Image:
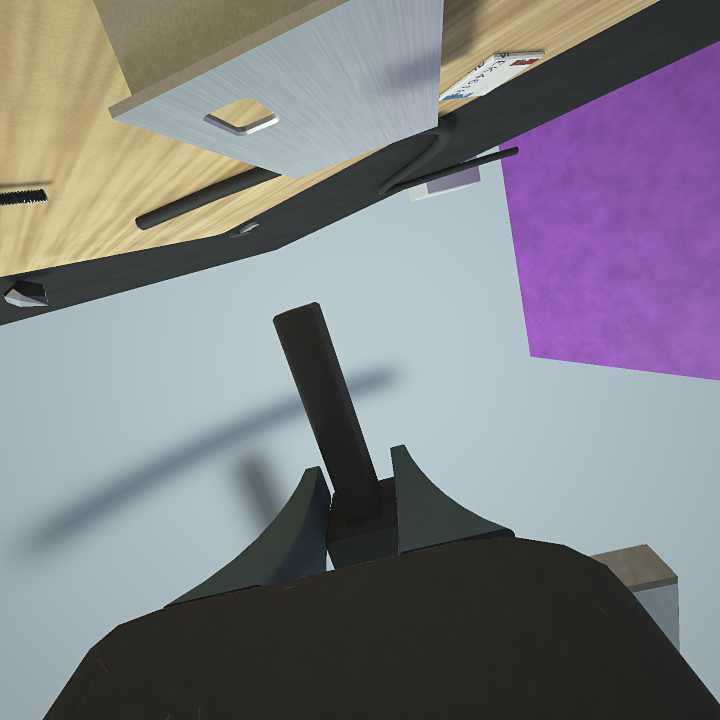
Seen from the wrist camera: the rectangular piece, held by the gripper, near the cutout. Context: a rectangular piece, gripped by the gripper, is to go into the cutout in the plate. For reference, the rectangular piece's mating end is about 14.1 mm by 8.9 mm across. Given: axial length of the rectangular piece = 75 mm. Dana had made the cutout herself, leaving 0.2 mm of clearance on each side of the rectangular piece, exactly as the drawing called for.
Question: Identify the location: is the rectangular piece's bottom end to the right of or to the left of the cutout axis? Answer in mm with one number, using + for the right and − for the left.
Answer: -2.3

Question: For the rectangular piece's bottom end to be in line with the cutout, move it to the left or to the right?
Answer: Right

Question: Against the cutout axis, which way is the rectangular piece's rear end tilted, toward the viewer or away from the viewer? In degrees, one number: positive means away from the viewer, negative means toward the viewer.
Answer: -5

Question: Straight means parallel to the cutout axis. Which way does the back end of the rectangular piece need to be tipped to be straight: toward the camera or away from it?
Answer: The back end needs to be tipped away from the camera.

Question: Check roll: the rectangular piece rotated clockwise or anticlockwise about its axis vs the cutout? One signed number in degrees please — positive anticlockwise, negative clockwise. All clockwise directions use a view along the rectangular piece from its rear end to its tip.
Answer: -11
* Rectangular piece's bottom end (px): (296, 308)
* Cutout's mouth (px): (244, 119)
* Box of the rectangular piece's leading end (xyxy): [274, 301, 315, 316]
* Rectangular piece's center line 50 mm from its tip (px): (361, 496)
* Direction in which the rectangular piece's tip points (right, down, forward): [-0.30, -0.93, -0.21]
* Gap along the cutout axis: 38.0 mm
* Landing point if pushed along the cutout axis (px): (232, 122)
